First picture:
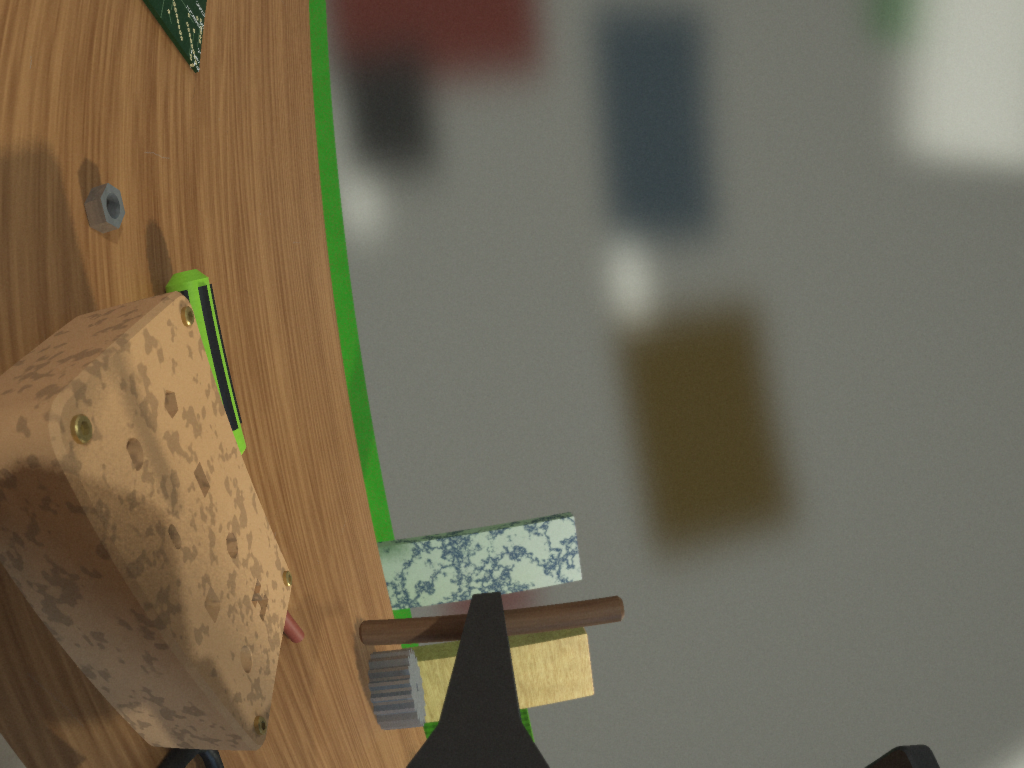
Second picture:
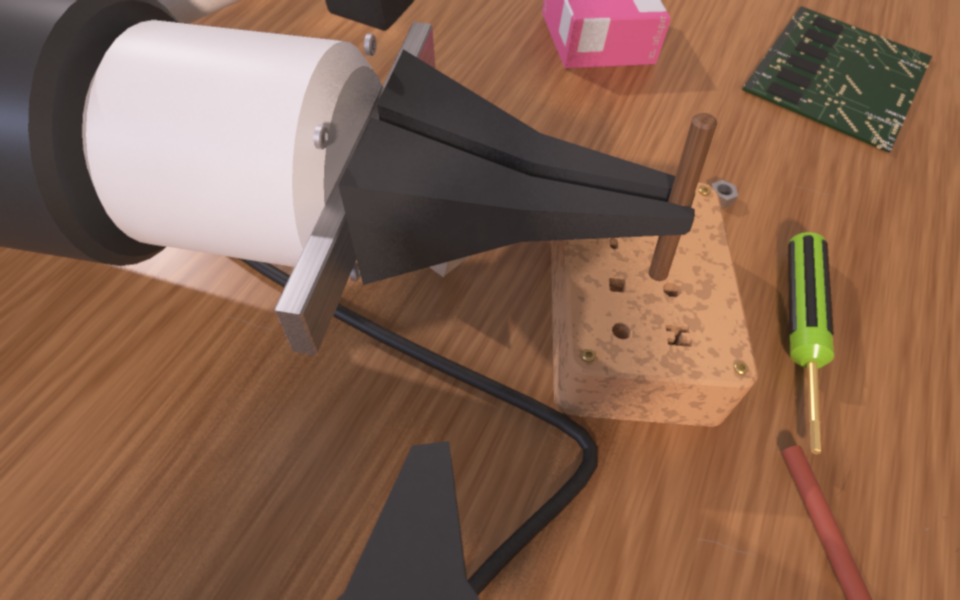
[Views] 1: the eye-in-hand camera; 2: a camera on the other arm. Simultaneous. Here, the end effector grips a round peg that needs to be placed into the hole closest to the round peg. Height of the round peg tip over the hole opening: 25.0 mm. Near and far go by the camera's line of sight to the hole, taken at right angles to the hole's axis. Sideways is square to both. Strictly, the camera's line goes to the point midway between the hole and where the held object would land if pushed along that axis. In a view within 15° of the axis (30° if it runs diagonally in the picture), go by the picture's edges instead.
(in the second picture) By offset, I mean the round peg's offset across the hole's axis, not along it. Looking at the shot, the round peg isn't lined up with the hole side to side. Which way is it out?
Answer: Right

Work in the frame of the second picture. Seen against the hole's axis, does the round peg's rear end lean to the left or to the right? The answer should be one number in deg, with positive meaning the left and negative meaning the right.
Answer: 5.2

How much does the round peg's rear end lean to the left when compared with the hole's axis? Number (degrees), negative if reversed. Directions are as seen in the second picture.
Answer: 5.2

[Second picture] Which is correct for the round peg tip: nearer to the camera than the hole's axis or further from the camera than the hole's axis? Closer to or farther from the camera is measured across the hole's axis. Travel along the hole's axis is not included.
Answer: further

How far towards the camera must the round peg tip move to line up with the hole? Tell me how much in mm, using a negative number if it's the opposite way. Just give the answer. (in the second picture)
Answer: 2.7
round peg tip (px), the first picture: (361, 633)
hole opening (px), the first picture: (246, 659)
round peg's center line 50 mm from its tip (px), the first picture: (617, 608)
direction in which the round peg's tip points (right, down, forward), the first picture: [-0.99, 0.12, 0.00]
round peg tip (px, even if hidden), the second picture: (657, 275)
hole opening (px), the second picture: (621, 331)
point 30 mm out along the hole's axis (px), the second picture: (650, 266)
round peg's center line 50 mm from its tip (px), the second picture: (704, 122)
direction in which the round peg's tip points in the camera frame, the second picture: [0.02, 0.60, 0.80]
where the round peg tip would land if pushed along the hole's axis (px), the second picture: (633, 328)
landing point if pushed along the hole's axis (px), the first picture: (247, 642)
